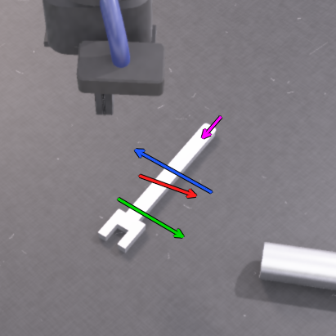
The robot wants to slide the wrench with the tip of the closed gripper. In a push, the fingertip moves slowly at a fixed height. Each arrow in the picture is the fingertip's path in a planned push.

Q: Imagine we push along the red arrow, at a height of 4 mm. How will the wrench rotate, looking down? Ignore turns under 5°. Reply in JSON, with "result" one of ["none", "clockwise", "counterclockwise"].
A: {"result": "clockwise"}
